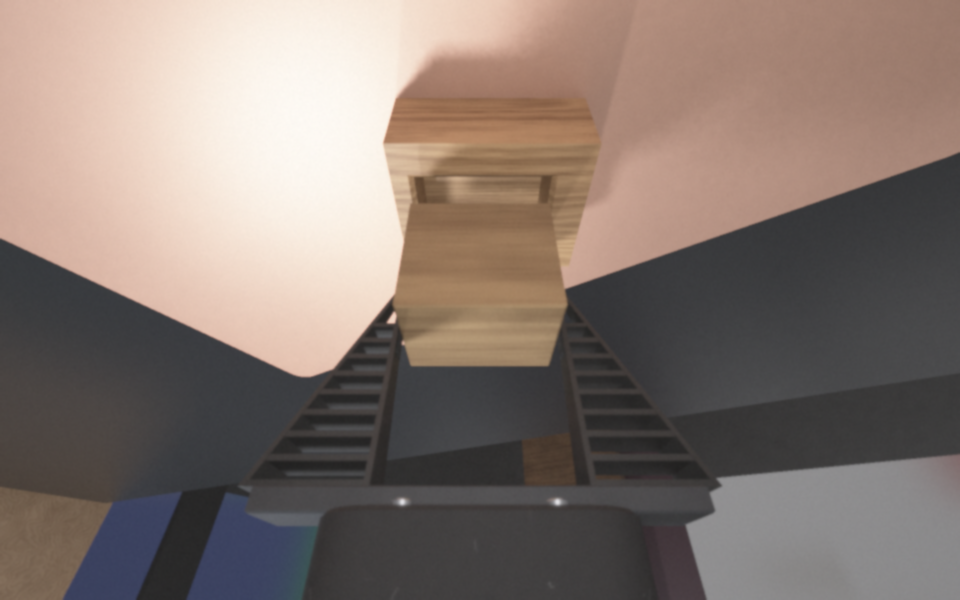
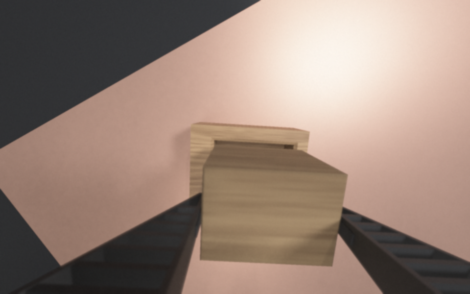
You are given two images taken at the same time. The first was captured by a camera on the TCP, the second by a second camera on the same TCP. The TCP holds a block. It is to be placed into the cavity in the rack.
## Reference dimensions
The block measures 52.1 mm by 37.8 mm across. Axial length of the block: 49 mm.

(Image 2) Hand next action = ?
Move the block 0.0012 m left. Then push it straight in.
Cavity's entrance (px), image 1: (482, 219)
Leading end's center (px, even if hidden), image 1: (480, 239)
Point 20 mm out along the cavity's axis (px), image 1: (482, 252)
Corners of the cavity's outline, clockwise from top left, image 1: (413, 179), (552, 179), (539, 252), (424, 252)
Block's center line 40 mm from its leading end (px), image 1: (480, 319)
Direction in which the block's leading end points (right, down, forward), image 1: [0.00, -0.79, 0.61]
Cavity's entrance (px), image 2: (252, 171)
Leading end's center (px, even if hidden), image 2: (255, 177)
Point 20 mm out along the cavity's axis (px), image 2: (255, 182)
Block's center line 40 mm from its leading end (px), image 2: (267, 208)
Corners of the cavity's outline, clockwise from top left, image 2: (213, 140), (294, 145), (288, 201), (211, 196)
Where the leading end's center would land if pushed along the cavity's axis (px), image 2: (253, 171)
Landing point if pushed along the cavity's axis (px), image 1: (480, 220)
